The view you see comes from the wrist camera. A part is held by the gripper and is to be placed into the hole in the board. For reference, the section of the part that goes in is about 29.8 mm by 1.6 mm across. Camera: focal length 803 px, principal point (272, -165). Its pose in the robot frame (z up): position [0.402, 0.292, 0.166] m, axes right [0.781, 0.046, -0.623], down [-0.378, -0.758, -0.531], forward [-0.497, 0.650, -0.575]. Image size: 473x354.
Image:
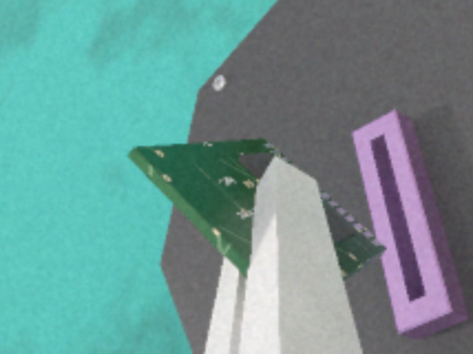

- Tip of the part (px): (321, 194)
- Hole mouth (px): (395, 211)
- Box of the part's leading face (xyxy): [260, 138, 387, 255]
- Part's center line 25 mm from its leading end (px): (274, 207)
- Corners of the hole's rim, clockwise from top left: (369, 140), (383, 133), (426, 295), (409, 302)
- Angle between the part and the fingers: 28 deg
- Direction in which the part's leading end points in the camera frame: [0.35, 0.31, 0.88]
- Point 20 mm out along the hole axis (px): (337, 183)
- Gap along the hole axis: 18.5 mm
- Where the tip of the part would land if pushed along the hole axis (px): (375, 219)
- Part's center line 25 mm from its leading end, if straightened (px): (234, 153)
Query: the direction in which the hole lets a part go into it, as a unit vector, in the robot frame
[0.00, 0.00, -1.00]
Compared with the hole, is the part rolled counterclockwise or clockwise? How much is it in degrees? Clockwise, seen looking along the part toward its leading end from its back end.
30 deg counterclockwise
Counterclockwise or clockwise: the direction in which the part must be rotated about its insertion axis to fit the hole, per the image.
clockwise
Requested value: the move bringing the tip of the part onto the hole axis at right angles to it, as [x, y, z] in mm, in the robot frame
[4.8, 0.8, 0.0]
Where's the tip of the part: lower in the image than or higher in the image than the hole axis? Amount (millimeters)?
2.9 mm lower
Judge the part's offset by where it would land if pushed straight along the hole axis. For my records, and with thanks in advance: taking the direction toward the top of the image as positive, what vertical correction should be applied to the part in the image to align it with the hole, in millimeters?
+2.9 mm
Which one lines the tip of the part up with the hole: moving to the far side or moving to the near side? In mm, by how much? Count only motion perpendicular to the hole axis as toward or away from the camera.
3.9 mm to the near side
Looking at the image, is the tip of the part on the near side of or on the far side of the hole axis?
Far side
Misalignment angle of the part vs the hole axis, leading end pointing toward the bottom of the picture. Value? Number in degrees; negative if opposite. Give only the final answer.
-11
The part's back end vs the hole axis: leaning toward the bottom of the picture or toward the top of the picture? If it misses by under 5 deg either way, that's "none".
Down
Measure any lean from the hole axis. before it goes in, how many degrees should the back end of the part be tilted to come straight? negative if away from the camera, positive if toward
-25°
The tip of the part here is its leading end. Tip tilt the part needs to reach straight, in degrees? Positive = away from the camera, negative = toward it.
-25°
